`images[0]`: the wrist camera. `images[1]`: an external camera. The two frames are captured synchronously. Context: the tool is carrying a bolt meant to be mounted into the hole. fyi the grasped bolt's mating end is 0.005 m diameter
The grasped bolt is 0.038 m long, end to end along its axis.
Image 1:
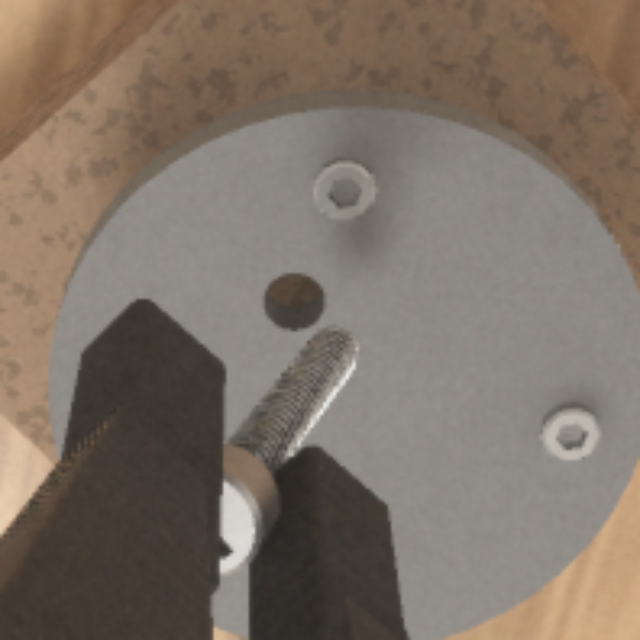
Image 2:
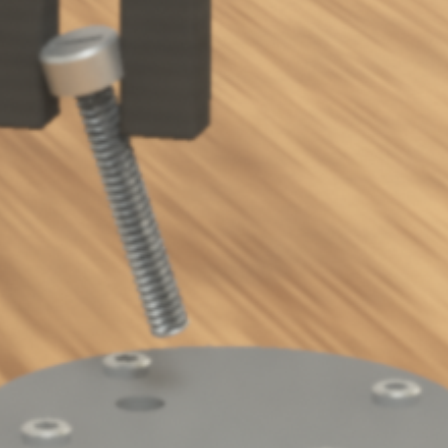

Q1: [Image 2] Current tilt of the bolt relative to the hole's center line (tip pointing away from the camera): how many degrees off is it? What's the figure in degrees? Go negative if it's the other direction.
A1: 7
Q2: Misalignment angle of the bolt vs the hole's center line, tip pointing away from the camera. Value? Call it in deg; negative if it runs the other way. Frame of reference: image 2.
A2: 7
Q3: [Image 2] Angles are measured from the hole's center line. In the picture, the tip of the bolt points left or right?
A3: right
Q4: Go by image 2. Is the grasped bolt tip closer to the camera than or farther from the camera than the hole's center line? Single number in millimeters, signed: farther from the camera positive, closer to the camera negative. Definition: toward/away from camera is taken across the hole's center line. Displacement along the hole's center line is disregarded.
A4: 0.8
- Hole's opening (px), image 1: (294, 302)
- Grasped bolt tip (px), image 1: (335, 350)
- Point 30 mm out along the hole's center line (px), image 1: (301, 440)
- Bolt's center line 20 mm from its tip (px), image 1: (271, 433)
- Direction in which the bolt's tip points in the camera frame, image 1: [0.30, -0.36, 0.88]
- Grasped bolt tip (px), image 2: (170, 328)
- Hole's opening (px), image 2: (139, 403)
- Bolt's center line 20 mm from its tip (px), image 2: (121, 178)
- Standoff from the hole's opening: 9.1 mm
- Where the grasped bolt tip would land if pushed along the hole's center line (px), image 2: (170, 401)
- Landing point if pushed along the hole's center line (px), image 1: (331, 312)
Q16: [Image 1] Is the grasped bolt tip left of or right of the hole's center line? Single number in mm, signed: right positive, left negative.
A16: 3.5
